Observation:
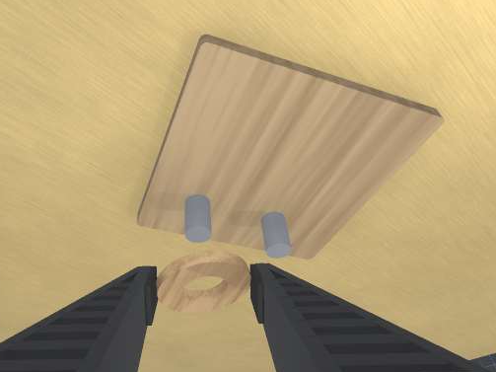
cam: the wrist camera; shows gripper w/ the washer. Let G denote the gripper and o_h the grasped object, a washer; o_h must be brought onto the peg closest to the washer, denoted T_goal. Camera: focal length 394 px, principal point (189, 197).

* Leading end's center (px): (202, 278)
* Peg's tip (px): (198, 234)
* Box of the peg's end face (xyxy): [184, 226, 211, 242]
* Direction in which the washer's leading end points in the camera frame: [-0.15, -0.72, 0.68]
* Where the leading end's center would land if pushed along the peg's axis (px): (200, 216)
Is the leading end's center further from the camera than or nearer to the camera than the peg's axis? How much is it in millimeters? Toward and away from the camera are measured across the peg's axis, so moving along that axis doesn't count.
Nearer, 12 mm
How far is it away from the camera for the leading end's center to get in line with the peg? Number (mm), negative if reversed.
12
